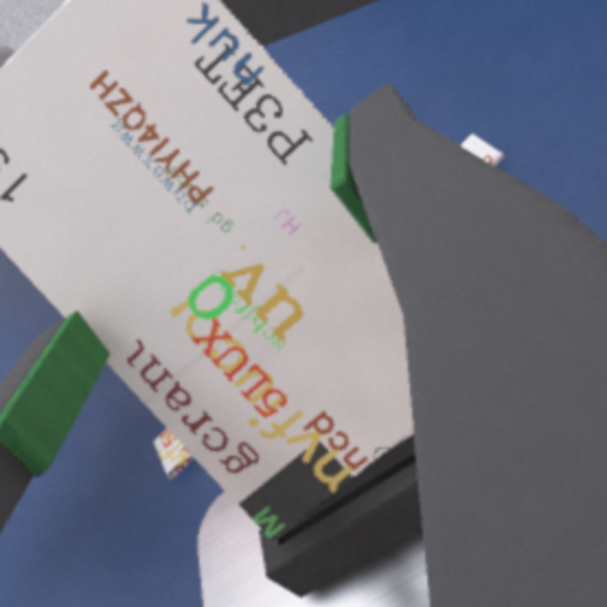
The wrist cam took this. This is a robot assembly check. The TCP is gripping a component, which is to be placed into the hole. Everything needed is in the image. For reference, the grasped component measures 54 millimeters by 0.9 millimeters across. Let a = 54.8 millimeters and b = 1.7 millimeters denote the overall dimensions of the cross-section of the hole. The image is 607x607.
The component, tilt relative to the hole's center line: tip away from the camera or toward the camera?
toward
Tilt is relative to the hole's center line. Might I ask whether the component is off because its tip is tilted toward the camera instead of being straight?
Yes
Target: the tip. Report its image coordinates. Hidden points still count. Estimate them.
[393, 444]
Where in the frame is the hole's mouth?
[410, 459]
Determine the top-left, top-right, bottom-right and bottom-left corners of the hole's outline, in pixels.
[280, 535], [547, 370], [551, 377], [282, 544]
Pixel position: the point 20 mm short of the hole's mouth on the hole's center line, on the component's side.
[343, 402]
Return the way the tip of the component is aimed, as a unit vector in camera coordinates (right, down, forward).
[0.67, 0.74, 0.05]
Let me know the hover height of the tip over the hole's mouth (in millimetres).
5
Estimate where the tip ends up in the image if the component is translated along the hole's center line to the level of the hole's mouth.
[410, 458]
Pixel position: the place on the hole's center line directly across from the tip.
[394, 445]
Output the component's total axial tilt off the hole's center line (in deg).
32.6
